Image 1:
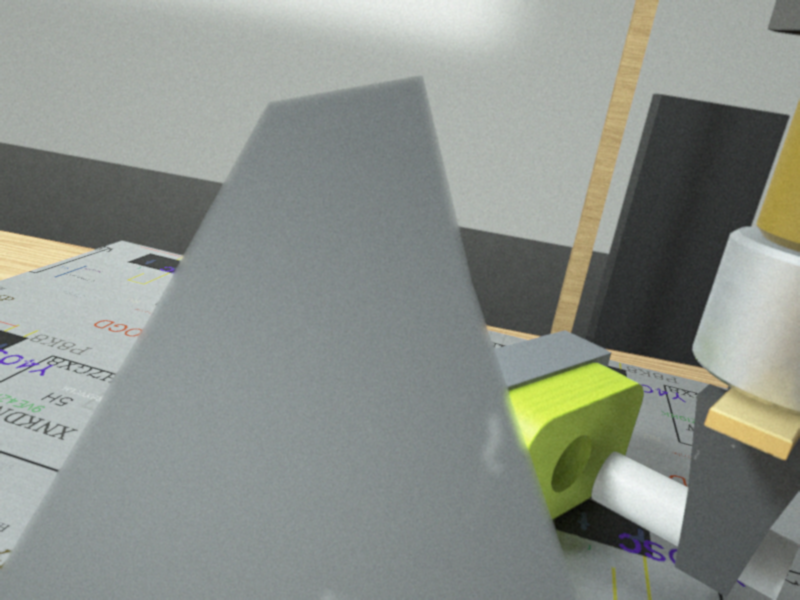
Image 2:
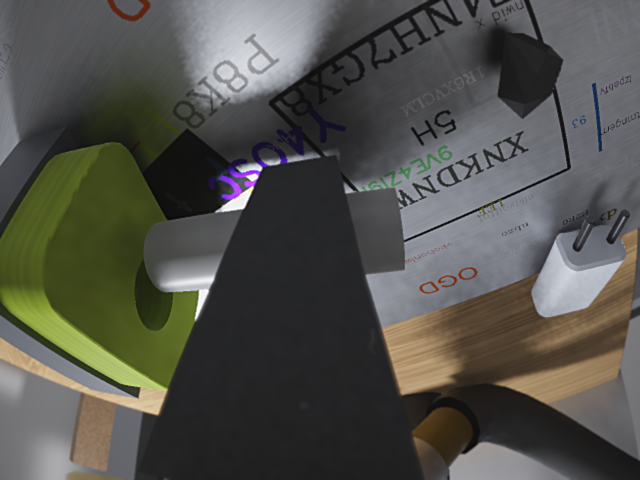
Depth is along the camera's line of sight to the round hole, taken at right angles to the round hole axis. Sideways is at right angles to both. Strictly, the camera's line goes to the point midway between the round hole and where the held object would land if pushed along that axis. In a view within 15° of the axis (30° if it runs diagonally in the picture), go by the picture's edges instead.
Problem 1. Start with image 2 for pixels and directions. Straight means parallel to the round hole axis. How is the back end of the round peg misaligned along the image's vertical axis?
Tilted up

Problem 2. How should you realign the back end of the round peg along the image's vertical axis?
Tilt it down

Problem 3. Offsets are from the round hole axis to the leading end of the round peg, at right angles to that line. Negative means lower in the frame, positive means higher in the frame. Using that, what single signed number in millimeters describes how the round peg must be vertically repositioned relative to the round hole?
-11.0 mm

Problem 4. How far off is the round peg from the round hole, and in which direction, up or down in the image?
11.0 mm up

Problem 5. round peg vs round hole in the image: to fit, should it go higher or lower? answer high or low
low

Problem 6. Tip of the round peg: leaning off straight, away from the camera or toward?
Away

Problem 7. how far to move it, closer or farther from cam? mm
farther, 8.4 mm

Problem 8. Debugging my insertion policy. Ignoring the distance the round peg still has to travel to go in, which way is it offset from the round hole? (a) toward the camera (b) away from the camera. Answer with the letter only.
a

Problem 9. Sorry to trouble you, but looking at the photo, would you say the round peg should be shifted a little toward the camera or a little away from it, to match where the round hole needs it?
away
